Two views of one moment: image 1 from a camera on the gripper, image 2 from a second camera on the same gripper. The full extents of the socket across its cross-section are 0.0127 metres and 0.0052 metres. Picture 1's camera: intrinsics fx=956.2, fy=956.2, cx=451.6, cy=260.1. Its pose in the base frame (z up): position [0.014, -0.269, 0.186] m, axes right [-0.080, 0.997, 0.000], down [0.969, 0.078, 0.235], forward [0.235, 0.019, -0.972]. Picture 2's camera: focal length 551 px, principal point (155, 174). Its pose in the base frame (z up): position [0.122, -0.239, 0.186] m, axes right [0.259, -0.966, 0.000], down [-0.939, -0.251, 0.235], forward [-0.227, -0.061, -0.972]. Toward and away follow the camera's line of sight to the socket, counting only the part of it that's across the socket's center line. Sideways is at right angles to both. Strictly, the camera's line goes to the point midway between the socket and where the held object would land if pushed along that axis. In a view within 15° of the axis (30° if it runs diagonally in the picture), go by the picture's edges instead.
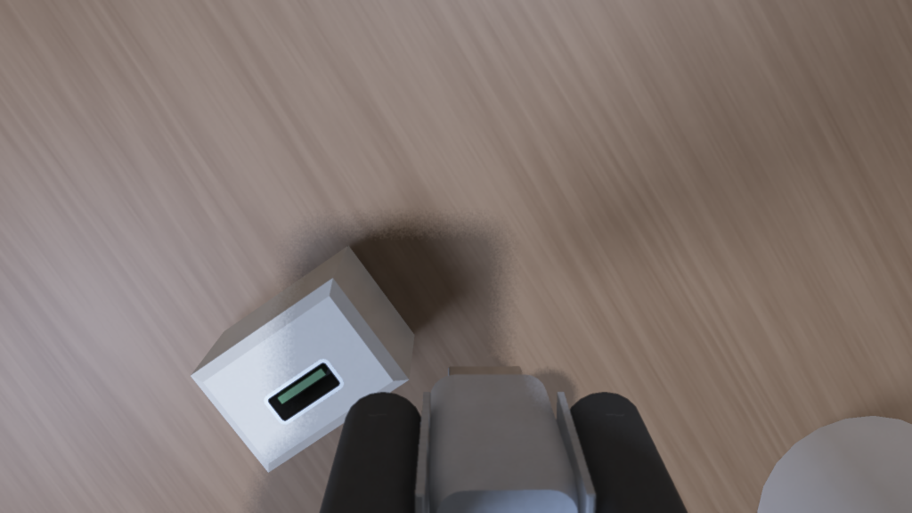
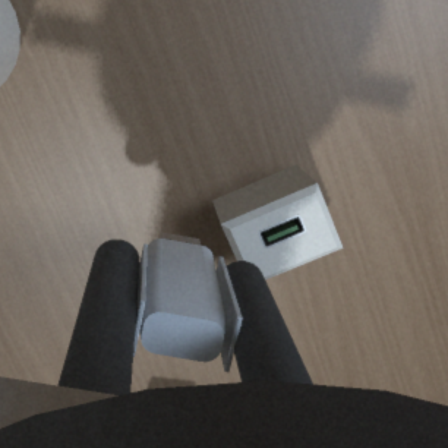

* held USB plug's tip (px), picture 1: (484, 378)
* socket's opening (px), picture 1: (303, 391)
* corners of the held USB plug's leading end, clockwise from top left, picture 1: (448, 366), (520, 365), (520, 391), (448, 392)
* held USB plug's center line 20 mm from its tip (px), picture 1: (491, 425)
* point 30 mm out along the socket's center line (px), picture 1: (272, 468)
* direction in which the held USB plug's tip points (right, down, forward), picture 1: [-0.02, -0.21, 0.98]
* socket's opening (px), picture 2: (282, 231)
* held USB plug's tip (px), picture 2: (177, 242)
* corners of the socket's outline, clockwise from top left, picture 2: (259, 232), (298, 216), (304, 231), (265, 247)
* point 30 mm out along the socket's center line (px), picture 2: (309, 272)
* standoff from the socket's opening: 8.9 mm
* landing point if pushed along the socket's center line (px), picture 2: (176, 231)
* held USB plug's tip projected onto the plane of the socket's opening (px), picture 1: (482, 360)

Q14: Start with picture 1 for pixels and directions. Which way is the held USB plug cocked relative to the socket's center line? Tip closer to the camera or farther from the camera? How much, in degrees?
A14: 1 degree farther

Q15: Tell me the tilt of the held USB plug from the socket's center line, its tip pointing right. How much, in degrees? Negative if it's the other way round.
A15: -1

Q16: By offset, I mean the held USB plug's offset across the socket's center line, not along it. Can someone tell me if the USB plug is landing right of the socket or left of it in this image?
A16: It's landing right of it.

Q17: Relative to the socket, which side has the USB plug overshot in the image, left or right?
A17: Right

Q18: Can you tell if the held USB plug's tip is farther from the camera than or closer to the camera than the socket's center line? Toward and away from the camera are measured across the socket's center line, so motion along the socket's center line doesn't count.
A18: closer

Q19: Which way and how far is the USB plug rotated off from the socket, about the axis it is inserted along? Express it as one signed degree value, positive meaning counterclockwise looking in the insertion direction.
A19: -35°

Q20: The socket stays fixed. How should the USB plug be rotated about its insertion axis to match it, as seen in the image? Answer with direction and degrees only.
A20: counterclockwise 35 degrees
